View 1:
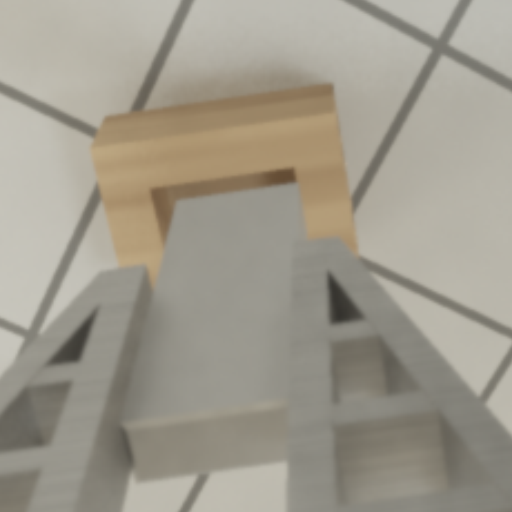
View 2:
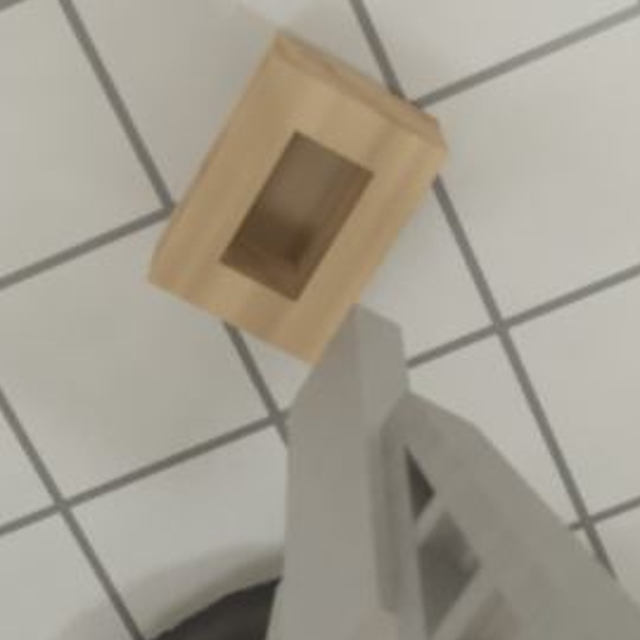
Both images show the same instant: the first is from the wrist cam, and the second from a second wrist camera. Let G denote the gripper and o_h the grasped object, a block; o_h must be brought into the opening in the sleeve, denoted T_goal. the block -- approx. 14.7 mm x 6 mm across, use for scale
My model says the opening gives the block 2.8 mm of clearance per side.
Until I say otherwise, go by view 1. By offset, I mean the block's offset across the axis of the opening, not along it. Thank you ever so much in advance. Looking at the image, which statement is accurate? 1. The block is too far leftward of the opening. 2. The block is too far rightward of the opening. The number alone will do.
2
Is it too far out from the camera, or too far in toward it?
Too far in toward the camera, 10.0 mm.
